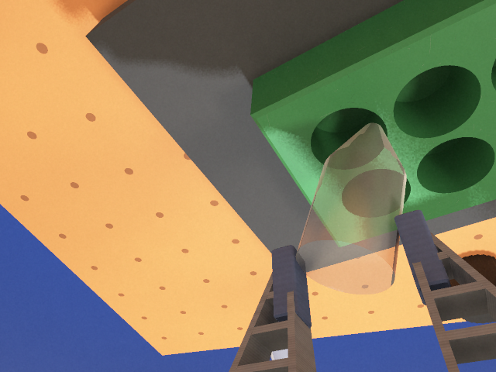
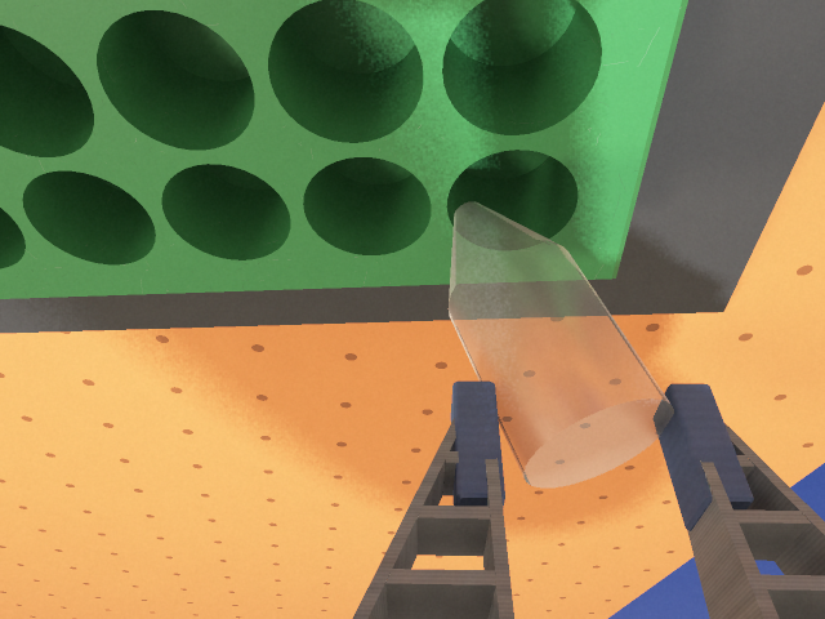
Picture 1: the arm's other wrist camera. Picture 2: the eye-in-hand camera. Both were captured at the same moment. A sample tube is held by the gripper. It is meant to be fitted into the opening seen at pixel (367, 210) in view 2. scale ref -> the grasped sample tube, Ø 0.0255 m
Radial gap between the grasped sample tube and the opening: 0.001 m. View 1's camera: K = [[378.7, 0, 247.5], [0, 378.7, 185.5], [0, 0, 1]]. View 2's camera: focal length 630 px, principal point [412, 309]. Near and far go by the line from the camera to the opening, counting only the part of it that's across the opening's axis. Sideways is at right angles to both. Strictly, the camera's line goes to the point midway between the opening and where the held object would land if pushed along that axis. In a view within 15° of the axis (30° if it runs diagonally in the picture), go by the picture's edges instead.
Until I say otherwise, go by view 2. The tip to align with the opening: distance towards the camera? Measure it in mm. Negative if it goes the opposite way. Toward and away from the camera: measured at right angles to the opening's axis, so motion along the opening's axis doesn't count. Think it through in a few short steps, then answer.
View 2: tip at [468, 213], opening at [367, 210]
View 1: tip at [372, 130], opening at [436, 104]
Let g be the gap along the axis, d the offset away from view 2's camera, and s the offset to the right in view 2
s ≈ 21.5 mm
In view 2 it looks -1.6 mm out along the axis: 0.66 g + 0.75 d - 0.09 s = -1.6
In view 1 it looks -3.4 mm out along the axis: 0.6 g - 0.77 d - 0.21 s = -3.4
Solving: g = 1.1 mm, d = -0.6 mm
Answer: -0.6
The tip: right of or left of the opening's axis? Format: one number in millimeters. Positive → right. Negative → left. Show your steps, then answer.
Tip at [468, 213], opening at [367, 210]
Gap along the axis ≈ 1.2 mm
Pushed straight in, it lands at [467, 209]
Its miss has a component of 100.3 px right
Scale that way ≈ 4.67 px/mm
Offset = 100.3 / 4.67 = 21.5 mm
Answer: +21.5
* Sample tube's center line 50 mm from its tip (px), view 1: [347, 246]
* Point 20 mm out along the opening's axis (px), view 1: [457, 138]
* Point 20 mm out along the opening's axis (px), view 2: [360, 278]
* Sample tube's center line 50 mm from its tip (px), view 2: [577, 408]
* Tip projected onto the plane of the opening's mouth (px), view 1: [372, 128]
